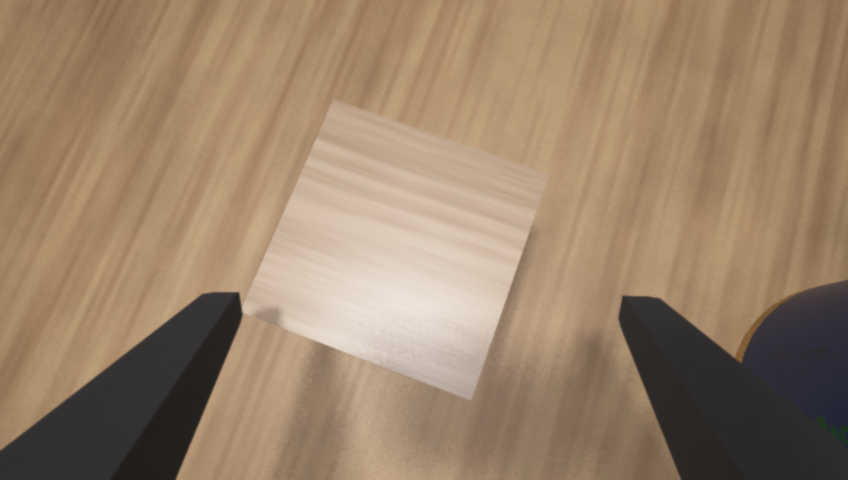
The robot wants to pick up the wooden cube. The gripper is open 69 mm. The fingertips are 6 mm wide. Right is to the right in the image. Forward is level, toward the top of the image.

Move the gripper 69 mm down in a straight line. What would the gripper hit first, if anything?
The wooden cube
